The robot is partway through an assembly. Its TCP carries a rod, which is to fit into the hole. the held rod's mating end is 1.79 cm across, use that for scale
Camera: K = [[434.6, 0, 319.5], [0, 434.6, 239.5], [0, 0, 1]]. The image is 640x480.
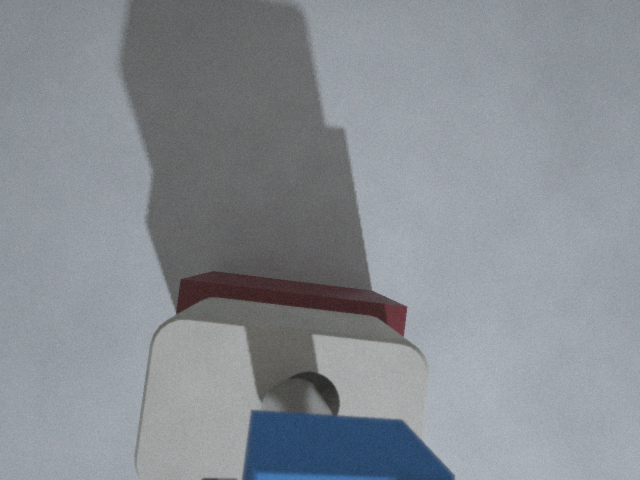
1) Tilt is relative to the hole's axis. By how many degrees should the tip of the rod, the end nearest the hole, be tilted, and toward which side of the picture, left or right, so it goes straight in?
5.9° to the right
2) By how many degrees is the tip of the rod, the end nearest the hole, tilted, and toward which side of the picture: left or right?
5.9° to the left
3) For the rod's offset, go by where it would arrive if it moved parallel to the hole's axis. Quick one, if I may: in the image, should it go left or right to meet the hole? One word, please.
right
